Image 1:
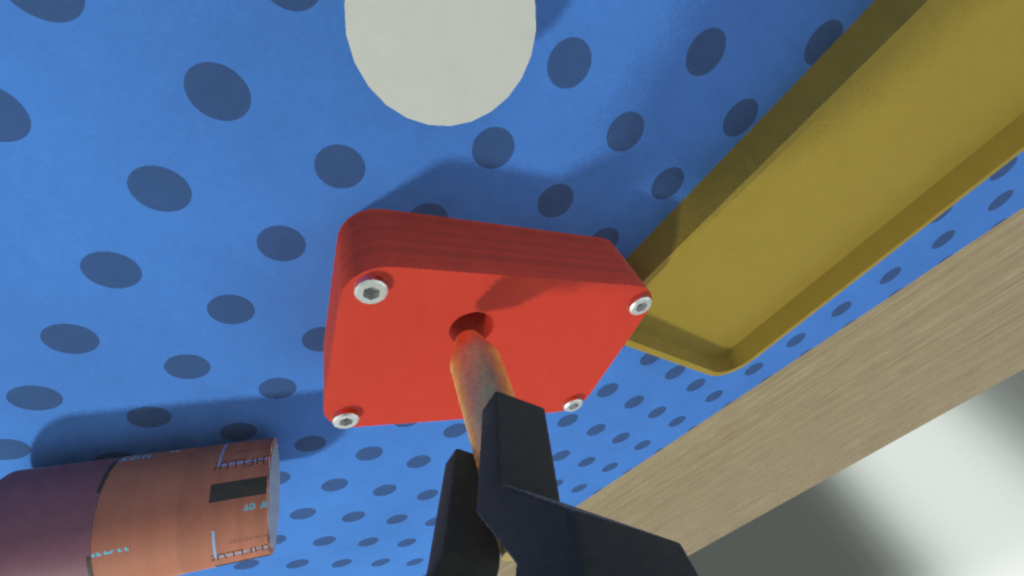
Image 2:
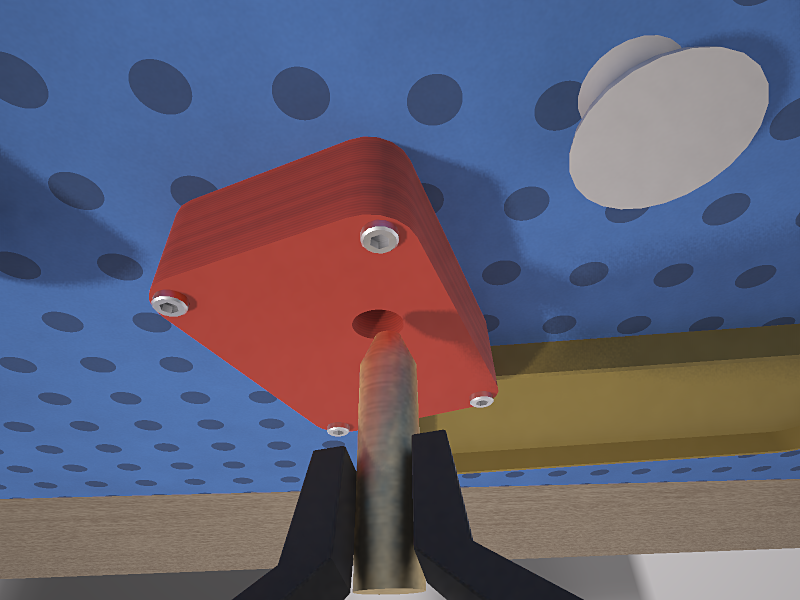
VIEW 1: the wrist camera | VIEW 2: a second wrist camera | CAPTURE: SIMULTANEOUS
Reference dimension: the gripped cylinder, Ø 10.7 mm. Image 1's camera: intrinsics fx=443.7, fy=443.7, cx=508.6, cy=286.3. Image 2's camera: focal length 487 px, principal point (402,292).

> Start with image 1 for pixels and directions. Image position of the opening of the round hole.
(471,328)

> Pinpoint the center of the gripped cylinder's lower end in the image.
(467,337)

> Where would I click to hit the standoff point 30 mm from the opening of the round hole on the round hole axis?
(508,441)

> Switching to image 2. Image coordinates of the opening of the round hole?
(378,324)

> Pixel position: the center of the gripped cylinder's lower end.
(388,337)

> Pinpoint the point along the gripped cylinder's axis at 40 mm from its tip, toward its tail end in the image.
(389,569)

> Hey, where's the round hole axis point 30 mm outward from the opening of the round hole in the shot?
(380,466)

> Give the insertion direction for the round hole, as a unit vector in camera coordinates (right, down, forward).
[-0.05, -0.79, 0.61]

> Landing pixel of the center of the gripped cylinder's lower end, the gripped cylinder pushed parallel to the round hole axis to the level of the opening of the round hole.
(387,311)

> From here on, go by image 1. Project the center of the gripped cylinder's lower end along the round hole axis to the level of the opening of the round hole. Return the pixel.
(461,317)

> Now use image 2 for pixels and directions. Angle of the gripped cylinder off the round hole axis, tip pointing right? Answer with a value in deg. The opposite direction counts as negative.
1.4

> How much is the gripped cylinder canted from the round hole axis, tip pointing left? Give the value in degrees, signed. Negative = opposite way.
-1.4

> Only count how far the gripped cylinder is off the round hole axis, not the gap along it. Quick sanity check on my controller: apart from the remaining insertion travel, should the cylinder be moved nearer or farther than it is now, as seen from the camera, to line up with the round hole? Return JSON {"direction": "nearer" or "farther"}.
{"direction": "farther"}

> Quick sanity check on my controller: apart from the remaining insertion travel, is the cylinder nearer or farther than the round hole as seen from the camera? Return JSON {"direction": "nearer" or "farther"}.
{"direction": "nearer"}

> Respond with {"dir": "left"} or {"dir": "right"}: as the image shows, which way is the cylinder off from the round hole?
{"dir": "right"}

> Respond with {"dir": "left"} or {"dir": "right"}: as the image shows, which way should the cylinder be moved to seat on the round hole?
{"dir": "left"}

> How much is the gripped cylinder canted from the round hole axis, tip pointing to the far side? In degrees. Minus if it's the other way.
-2.4

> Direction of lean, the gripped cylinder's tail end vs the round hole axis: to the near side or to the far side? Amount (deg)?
far side, 2.4°

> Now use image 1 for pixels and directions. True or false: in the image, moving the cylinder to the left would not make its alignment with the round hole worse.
False

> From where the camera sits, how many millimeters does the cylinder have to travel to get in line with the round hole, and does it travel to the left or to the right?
1.6 mm, to the right
